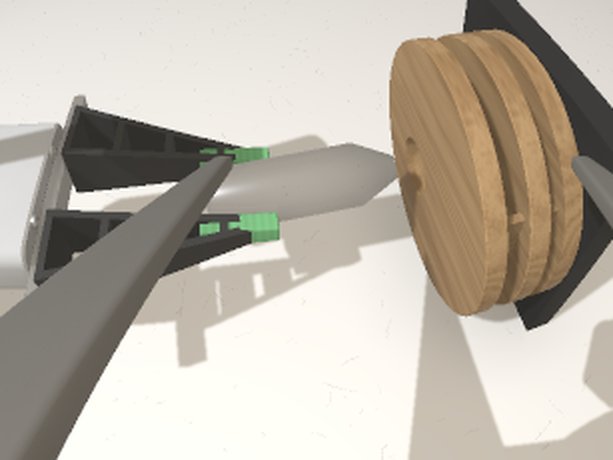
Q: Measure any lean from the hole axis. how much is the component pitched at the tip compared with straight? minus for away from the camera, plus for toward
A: +3°
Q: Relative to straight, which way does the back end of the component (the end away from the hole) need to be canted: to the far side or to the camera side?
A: Camera side
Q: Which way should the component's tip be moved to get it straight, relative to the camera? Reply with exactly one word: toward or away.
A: away
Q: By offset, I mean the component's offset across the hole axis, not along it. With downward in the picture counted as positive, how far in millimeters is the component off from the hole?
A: -2 mm
